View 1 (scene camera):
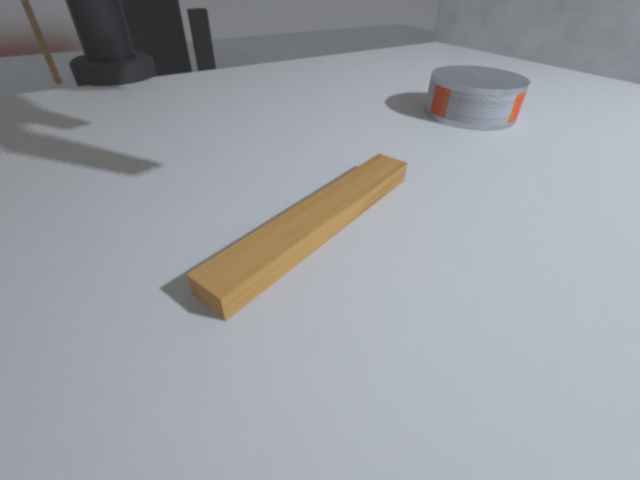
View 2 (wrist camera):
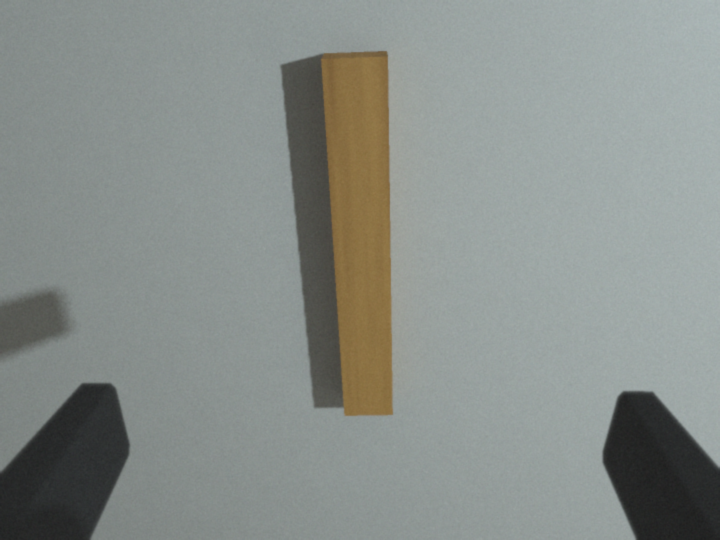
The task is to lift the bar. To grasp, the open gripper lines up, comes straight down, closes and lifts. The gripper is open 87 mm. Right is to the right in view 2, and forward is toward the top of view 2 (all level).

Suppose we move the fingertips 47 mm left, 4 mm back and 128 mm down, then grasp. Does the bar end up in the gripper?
No.

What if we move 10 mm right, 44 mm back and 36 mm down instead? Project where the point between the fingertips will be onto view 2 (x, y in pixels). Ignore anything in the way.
[401, 450]

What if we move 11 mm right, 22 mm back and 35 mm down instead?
[409, 392]

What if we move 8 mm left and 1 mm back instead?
[319, 425]

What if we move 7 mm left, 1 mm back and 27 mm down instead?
[335, 339]

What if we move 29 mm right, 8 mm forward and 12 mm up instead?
[554, 438]

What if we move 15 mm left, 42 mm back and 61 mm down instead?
[316, 383]
